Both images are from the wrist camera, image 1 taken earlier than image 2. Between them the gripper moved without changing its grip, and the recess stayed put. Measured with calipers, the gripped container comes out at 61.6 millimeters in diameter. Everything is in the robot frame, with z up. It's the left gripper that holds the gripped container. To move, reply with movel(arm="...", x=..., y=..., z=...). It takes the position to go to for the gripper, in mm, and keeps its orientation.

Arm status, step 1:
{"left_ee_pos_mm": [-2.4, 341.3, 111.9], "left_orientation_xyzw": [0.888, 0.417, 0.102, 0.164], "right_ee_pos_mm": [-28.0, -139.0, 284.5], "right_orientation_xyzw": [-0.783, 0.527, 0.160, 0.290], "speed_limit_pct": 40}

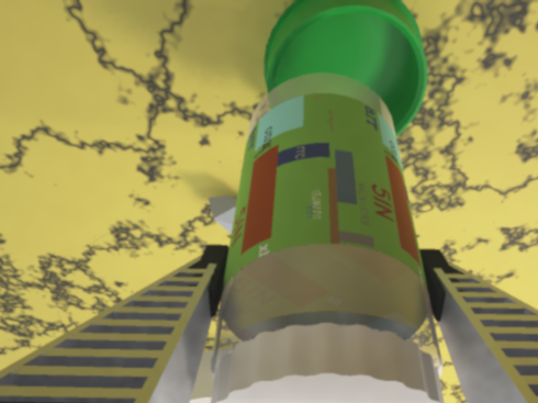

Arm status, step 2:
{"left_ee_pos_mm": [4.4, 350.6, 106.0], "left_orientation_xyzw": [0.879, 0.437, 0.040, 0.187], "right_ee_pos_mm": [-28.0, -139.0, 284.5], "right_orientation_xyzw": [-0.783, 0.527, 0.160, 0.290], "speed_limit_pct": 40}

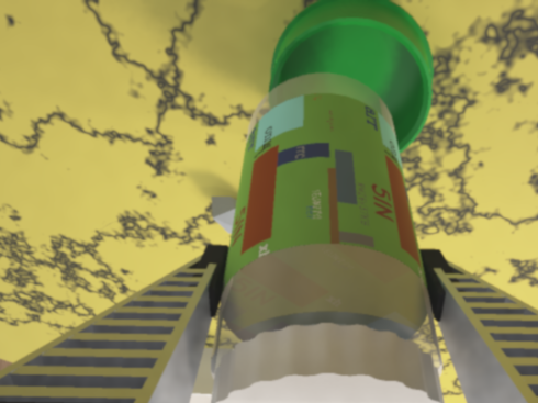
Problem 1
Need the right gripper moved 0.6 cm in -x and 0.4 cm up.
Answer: movel(arm="right", x=-34.0, y=-139.0, z=288.5)
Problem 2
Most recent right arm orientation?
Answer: [-0.783, 0.527, 0.160, 0.290]
